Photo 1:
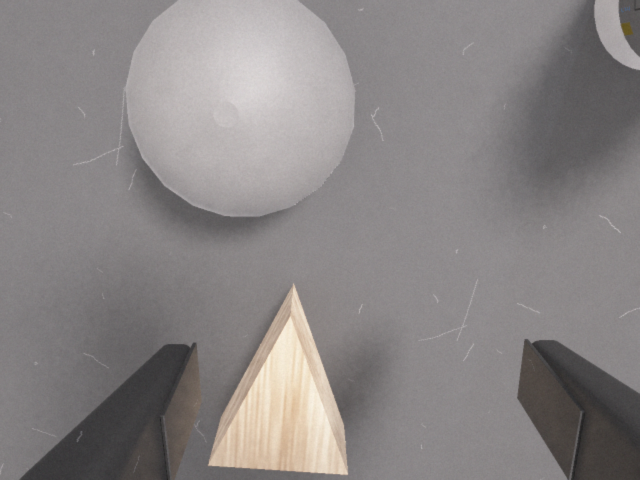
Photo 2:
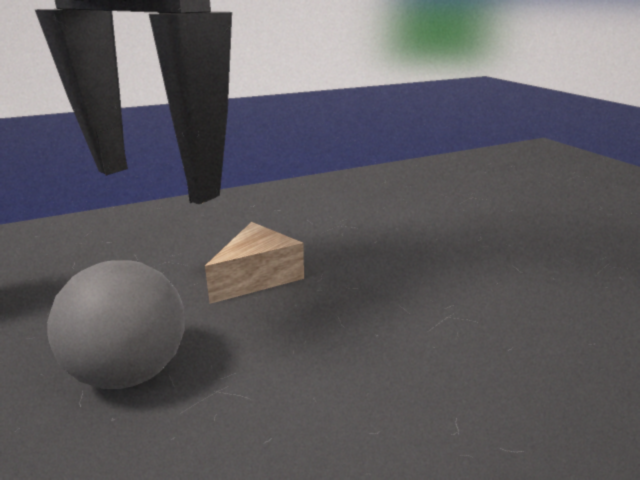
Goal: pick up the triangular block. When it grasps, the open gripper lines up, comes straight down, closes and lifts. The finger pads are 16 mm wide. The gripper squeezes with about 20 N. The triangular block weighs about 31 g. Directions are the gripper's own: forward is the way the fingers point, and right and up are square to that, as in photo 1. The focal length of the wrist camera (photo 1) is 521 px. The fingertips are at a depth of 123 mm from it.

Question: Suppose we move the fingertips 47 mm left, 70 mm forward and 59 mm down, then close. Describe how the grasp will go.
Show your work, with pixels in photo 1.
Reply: Open fingertips: (128, 407) and (320, 404)
Their height above the table: 15 mm
Way in: a finger hits the triangular block at (322, 409).
Answer: A finger hits the triangular block on the way in.
